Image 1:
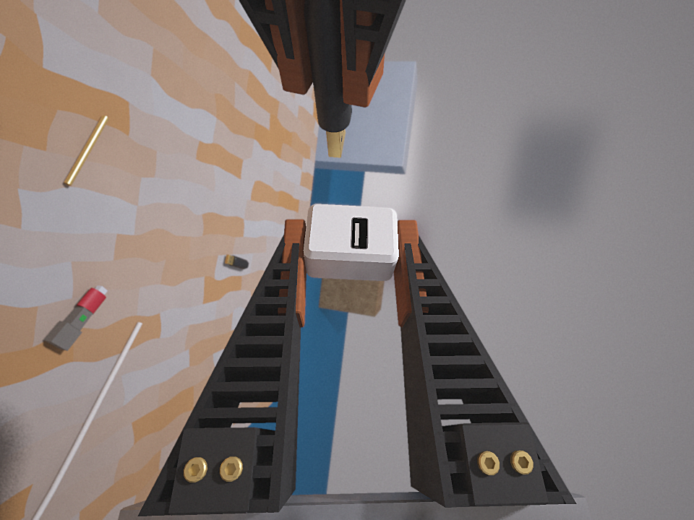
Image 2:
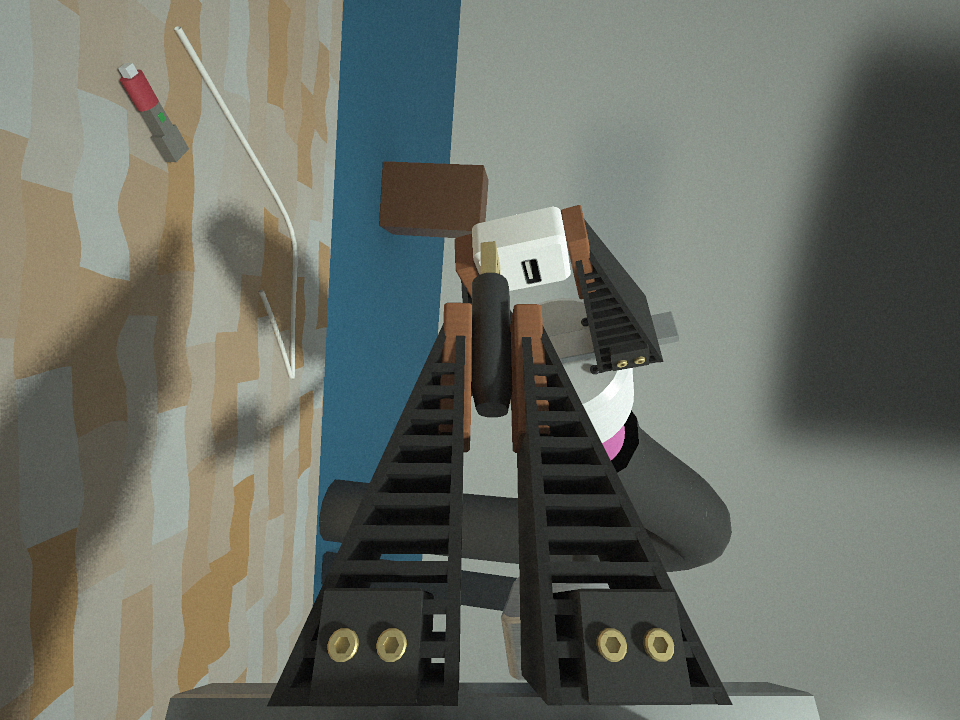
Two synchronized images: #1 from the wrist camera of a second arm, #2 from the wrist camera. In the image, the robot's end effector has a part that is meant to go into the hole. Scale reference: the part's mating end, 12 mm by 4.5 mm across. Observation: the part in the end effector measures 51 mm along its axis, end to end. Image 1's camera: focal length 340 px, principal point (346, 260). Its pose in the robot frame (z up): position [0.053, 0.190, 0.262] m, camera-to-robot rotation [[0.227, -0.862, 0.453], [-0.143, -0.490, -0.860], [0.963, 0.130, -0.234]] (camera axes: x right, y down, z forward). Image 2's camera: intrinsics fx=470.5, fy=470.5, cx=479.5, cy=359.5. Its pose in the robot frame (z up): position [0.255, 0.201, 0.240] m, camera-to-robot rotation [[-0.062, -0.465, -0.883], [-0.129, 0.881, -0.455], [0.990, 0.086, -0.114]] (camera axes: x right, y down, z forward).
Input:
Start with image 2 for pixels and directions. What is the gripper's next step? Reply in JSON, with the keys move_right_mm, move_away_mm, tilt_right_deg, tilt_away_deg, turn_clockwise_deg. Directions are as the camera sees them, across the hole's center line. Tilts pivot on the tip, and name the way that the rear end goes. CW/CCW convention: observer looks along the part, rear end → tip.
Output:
{"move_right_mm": 12.9, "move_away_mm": 26.5, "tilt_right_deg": 3, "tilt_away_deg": -4, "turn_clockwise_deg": -5}
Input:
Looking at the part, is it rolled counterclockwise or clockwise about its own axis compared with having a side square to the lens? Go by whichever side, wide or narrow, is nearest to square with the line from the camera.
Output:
counterclockwise
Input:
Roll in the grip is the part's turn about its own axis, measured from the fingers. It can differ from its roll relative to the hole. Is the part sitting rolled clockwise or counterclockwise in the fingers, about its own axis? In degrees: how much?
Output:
11° counterclockwise
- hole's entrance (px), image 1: (359, 232)
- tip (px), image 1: (337, 145)
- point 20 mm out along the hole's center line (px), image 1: (364, 195)
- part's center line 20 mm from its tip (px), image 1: (333, 95)
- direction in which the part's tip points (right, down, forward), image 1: [0.03, 0.45, 0.89]
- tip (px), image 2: (490, 254)
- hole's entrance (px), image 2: (531, 271)
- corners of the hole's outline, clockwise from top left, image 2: (521, 261), (536, 258), (541, 281), (527, 283)
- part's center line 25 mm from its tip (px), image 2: (491, 324)
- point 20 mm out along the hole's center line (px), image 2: (537, 315)
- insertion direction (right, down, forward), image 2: [-0.04, -0.86, 0.51]
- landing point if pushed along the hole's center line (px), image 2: (488, 222)
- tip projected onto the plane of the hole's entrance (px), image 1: (336, 173)
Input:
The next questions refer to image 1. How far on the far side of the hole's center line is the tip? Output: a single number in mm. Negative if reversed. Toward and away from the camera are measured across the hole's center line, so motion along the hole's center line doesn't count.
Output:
27.8
